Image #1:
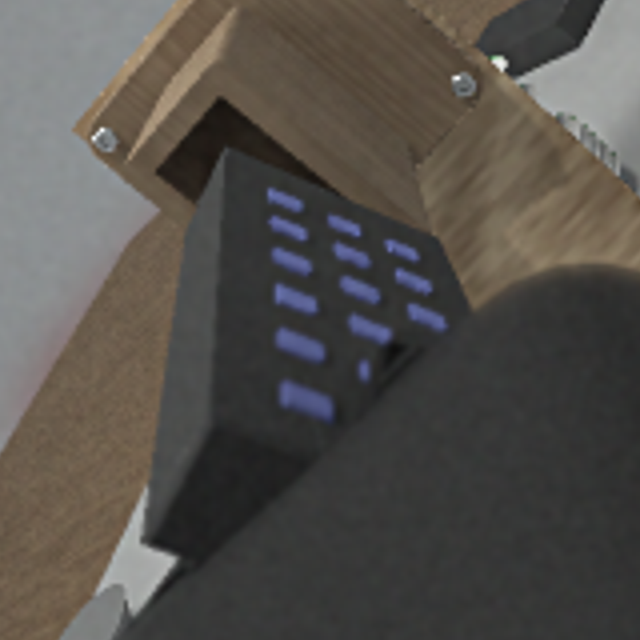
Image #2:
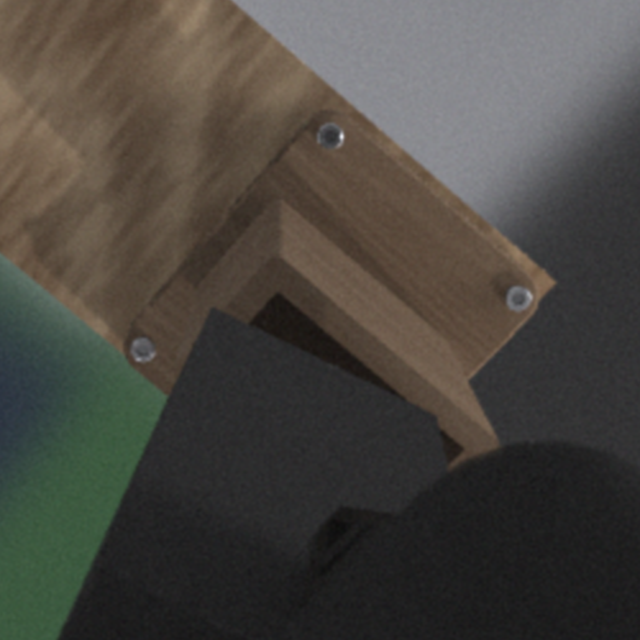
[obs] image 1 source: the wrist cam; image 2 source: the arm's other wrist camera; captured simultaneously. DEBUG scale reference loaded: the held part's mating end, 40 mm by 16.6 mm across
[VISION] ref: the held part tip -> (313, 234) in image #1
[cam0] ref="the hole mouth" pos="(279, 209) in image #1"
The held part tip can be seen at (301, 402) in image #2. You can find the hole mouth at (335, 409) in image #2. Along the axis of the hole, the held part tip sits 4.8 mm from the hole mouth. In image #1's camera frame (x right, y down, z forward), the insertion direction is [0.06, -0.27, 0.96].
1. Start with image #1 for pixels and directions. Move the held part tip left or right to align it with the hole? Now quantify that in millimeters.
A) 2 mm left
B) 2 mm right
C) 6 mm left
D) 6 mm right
C
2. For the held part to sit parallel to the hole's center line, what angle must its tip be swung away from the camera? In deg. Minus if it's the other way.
-0.7
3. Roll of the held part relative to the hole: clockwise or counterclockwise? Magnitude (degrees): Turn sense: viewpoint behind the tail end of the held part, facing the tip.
counterclockwise, 15.3°
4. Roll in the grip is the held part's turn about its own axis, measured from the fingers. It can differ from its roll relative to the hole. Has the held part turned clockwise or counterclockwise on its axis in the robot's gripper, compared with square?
counterclockwise
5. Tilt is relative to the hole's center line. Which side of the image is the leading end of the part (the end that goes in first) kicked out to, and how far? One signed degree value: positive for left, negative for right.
3.3°
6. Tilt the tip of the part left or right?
Right
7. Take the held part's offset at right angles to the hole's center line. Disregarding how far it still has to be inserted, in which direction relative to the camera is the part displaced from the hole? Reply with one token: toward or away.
away
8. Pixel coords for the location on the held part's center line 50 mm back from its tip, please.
(336, 376)
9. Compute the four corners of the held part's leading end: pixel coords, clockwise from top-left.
(227, 149), (433, 239), (393, 313), (190, 228)
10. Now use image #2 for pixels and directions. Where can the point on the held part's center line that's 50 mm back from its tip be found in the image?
(284, 547)
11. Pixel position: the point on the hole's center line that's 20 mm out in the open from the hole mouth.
(341, 455)
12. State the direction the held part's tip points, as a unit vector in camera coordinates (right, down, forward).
[0.15, -0.25, 0.96]
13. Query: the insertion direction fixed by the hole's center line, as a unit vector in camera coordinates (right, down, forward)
[0.10, -0.24, 0.97]
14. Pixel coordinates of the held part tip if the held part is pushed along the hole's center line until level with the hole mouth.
(300, 392)
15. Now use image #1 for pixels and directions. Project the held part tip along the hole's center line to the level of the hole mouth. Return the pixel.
(313, 224)
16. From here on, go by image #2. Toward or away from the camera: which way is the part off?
Toward the camera
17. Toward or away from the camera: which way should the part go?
Away from the camera
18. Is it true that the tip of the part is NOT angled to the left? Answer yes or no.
yes
